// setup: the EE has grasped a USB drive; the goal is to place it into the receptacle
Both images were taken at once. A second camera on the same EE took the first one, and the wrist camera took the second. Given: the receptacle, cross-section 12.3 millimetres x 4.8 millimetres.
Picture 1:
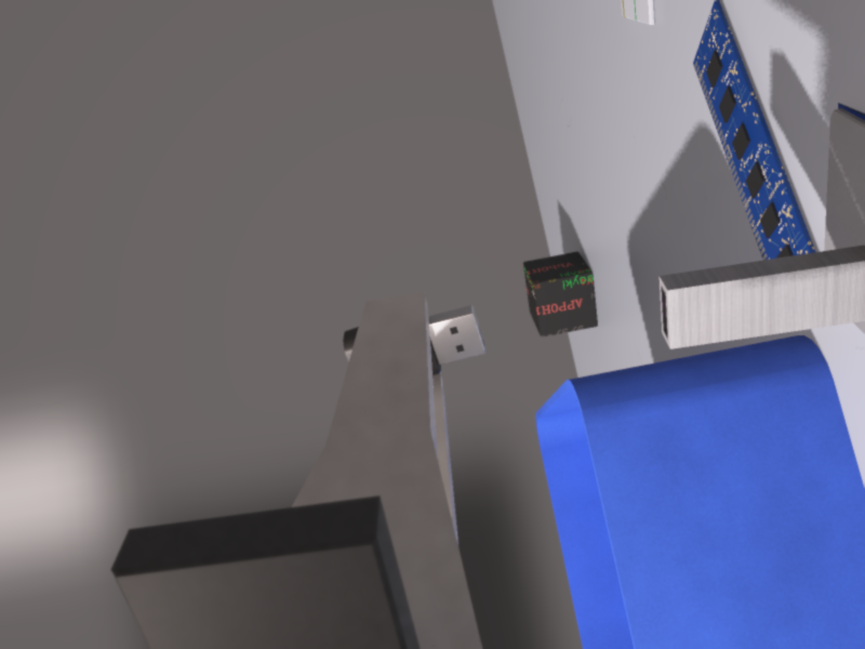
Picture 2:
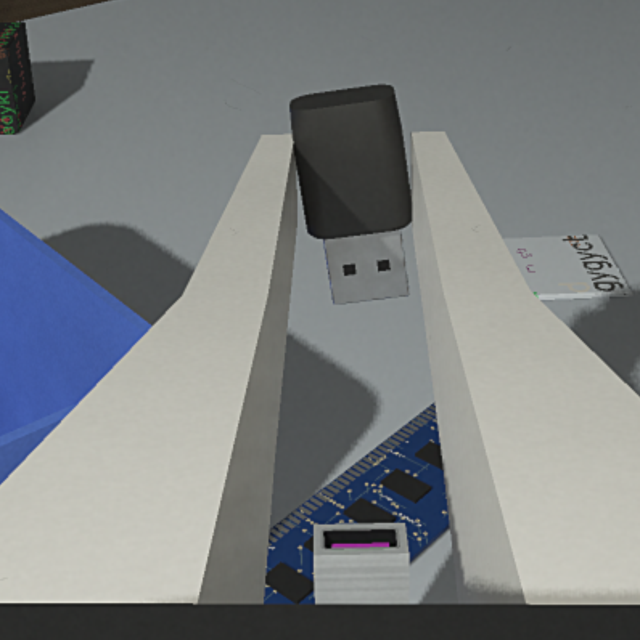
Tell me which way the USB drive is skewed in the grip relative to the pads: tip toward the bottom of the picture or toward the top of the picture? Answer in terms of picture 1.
up
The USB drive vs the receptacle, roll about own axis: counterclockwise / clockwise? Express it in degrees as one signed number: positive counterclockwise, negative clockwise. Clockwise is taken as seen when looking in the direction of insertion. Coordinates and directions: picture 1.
-2
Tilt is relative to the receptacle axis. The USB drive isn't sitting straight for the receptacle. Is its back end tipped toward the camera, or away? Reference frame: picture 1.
Away
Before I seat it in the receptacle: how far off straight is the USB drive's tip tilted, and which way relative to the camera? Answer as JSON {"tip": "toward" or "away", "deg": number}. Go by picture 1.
{"tip": "toward", "deg": 4}
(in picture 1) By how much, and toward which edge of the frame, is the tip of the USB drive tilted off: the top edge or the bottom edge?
6° toward the top edge
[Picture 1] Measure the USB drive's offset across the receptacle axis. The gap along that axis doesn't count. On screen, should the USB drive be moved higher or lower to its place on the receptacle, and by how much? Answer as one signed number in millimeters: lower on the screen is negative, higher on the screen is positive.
-2.6 mm
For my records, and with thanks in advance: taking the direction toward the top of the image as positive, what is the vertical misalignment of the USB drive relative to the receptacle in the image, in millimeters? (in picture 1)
+2.6 mm
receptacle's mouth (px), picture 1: (664, 312)
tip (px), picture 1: (479, 329)
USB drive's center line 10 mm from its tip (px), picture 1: (440, 339)
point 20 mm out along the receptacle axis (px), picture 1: (581, 324)
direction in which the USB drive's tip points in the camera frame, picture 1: [0.96, -0.25, -0.15]
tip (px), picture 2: (371, 295)
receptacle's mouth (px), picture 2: (360, 538)
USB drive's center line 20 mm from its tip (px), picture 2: (353, 175)
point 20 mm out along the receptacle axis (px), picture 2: (358, 435)
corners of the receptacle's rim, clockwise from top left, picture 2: (323, 530), (395, 529), (397, 547), (323, 548)
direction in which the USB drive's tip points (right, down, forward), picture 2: [0.15, 0.94, 0.30]
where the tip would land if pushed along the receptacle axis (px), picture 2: (374, 534)
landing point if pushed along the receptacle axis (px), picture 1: (663, 301)
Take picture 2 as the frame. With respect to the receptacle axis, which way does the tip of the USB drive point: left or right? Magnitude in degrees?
7° right
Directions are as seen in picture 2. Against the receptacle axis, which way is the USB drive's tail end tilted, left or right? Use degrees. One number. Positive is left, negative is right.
7
